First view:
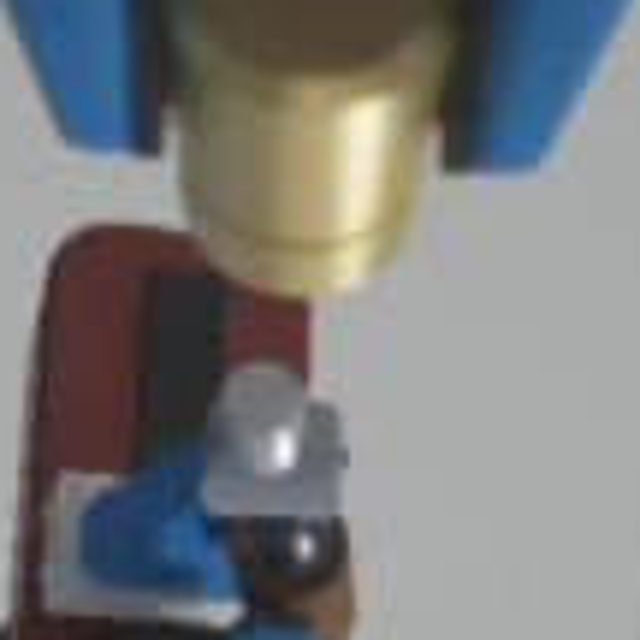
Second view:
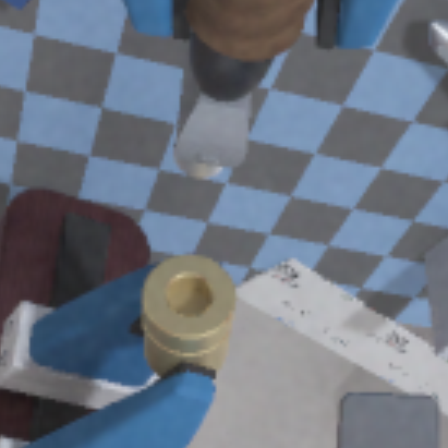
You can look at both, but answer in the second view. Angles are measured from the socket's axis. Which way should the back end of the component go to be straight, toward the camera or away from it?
Away from the camera, by 5.6°.
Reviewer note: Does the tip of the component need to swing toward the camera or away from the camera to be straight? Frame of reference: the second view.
The tip needs to swing 5.6° toward the camera.
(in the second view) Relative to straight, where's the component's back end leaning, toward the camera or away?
It's leaning toward the camera.
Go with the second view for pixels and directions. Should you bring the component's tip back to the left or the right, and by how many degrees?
The right, 6.4°
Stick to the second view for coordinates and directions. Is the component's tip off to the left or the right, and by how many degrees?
The left, 6.4°
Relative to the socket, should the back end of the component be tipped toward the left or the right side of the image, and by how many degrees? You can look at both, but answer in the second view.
Toward the left side, 6.4 degrees
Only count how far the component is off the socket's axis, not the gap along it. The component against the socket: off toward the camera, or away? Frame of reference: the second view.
away
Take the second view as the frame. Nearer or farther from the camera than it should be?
farther
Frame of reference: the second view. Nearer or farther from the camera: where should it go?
nearer
